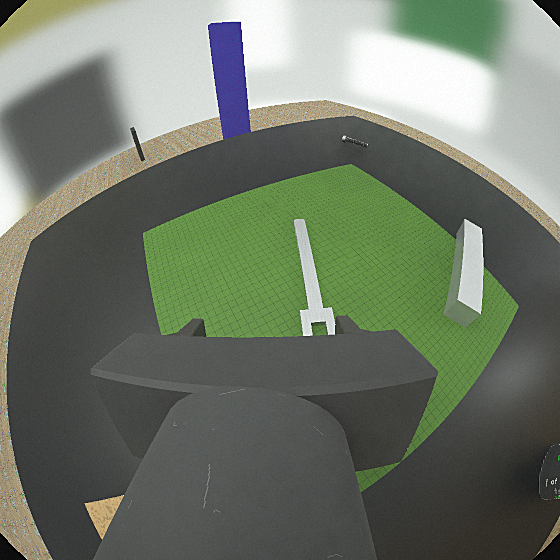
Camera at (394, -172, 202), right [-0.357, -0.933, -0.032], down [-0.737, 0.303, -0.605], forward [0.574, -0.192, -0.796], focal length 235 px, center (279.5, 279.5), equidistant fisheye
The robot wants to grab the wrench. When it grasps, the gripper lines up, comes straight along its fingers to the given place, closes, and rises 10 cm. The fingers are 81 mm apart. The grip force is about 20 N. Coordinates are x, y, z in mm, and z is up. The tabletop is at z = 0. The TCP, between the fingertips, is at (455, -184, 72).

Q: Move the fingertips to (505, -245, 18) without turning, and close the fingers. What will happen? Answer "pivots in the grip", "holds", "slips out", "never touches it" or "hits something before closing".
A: never touches it

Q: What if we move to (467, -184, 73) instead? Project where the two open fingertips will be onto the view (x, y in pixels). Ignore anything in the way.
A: (201, 313) and (326, 310)

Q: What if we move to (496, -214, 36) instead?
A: (241, 295) and (336, 292)

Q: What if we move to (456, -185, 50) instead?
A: (216, 340) and (330, 337)

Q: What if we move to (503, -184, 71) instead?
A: (194, 274) and (303, 270)

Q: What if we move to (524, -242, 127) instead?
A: (251, 175) and (367, 176)

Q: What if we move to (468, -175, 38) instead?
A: (205, 337) and (309, 336)

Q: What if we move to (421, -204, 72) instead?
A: (251, 368) and (389, 359)

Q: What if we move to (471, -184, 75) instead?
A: (199, 306) and (324, 303)
